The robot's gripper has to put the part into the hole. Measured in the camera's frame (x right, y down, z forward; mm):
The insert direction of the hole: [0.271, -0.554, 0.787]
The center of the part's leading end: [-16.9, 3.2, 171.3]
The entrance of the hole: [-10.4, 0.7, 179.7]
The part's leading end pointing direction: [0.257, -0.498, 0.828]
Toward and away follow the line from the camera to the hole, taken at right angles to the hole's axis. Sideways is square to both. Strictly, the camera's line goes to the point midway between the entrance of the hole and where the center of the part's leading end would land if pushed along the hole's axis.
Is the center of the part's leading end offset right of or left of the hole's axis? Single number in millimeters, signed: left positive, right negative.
+4.8
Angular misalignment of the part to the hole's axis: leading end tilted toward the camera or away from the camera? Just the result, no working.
away
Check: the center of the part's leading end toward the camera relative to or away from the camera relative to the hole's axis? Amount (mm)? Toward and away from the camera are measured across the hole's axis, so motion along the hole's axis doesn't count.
toward, 0.7 mm
